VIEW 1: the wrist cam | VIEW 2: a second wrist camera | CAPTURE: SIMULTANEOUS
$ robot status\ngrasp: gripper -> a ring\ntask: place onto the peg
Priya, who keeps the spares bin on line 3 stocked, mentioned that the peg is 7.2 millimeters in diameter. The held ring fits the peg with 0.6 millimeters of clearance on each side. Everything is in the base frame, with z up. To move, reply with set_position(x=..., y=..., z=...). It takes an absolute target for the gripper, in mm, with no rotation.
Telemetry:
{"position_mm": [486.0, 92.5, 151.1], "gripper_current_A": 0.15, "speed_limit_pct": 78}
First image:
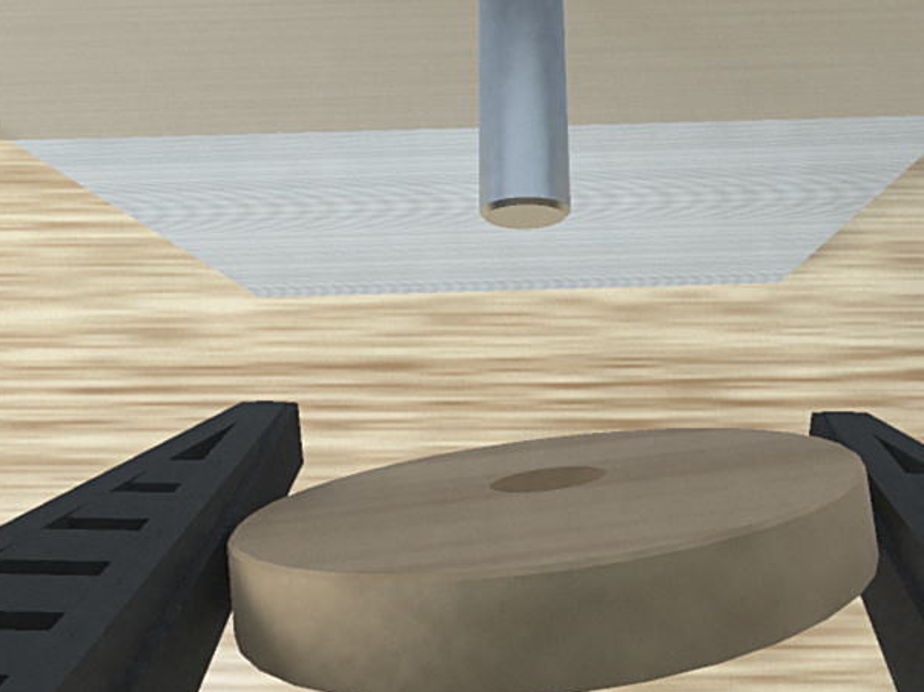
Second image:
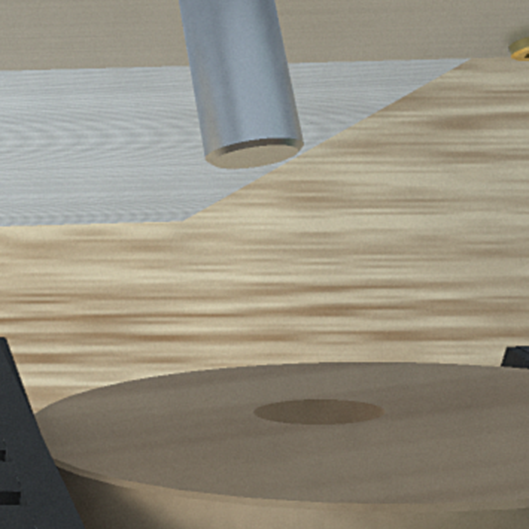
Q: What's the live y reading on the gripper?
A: 92.5

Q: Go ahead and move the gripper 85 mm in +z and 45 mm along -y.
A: set_position(x=486.0, y=47.5, z=236.1)
